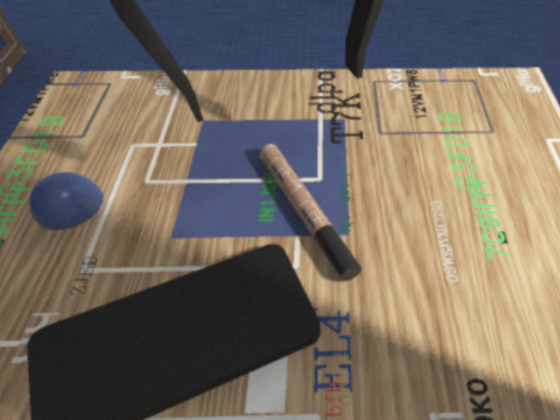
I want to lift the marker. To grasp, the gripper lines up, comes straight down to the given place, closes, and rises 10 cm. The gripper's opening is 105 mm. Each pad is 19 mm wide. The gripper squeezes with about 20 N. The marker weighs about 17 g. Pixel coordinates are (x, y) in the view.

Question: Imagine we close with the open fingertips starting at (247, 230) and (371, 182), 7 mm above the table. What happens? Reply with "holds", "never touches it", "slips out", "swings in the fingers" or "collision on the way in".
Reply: holds
